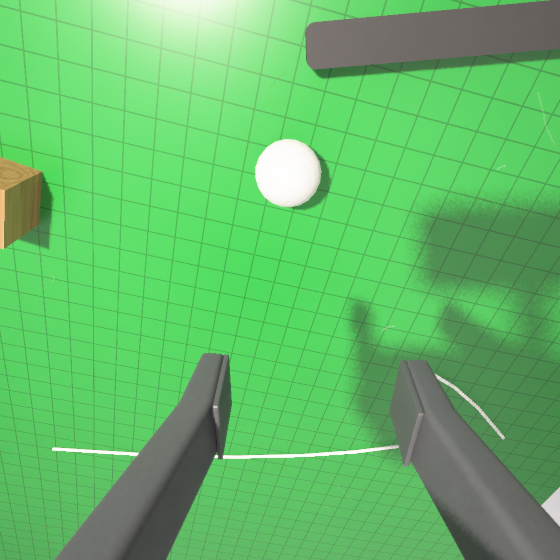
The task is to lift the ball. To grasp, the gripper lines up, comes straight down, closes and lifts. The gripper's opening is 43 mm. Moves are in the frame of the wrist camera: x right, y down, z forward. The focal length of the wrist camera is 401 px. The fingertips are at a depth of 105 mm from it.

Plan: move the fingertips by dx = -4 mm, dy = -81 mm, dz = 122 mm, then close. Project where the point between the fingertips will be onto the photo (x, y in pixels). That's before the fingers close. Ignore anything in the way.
(287, 184)

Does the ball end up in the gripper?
No.

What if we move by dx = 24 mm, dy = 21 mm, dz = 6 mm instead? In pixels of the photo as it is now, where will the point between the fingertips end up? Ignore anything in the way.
(396, 452)
